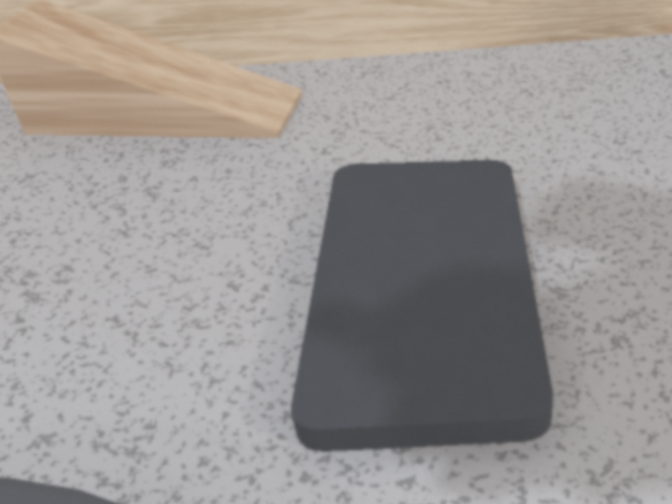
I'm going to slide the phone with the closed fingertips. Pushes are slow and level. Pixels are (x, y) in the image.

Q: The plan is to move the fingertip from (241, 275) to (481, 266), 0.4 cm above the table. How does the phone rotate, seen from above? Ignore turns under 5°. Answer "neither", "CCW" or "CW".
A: CW
